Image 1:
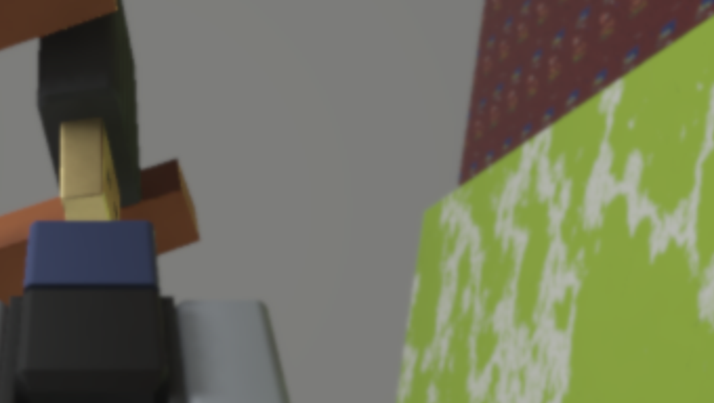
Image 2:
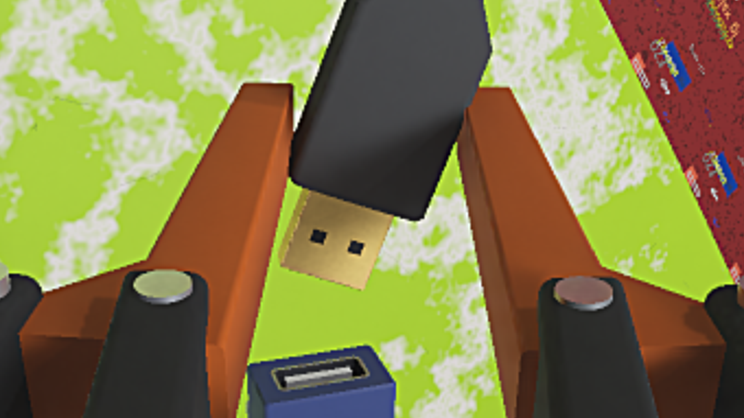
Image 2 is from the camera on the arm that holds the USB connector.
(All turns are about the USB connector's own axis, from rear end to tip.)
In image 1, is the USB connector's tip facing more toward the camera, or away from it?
toward
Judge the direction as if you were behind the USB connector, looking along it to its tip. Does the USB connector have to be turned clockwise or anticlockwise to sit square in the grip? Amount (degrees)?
11.1° clockwise
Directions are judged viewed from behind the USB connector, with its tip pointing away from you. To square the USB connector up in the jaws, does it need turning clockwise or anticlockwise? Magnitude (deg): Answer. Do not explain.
11.1° clockwise
